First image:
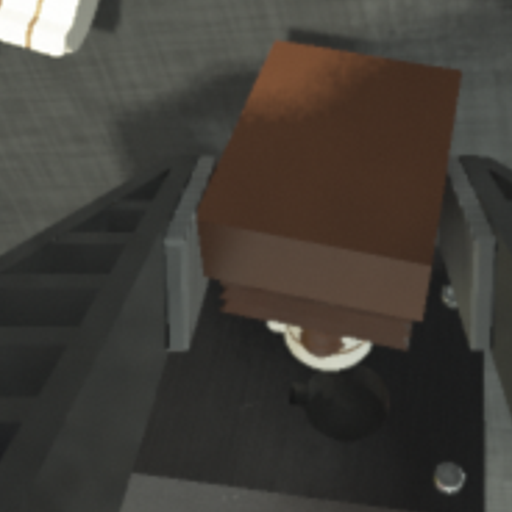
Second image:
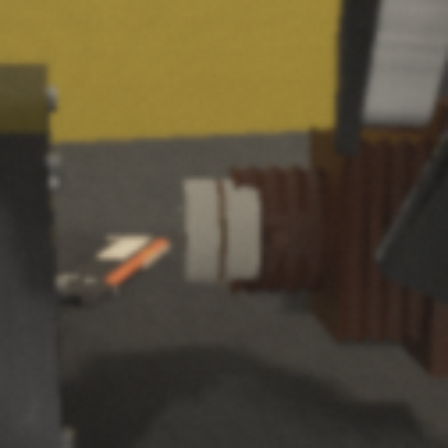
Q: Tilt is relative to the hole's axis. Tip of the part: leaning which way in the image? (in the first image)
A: Left

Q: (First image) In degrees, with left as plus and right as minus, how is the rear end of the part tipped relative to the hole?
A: -2.3°

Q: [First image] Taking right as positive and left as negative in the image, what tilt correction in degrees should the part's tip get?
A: 2.3°

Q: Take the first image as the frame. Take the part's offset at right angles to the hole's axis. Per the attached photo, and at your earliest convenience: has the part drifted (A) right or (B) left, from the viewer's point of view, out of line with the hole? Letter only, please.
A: B

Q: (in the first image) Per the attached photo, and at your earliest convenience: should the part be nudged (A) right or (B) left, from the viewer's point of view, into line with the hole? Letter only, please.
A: A

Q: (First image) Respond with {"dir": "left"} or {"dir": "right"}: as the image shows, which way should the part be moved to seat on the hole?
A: {"dir": "right"}

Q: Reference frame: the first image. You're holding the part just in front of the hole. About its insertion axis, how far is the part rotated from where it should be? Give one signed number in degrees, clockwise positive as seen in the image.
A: +4.6°

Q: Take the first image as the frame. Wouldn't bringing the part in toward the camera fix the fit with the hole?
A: Yes

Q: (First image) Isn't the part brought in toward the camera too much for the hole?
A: No

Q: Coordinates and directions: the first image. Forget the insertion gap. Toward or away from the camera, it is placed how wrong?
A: Too far away from the camera
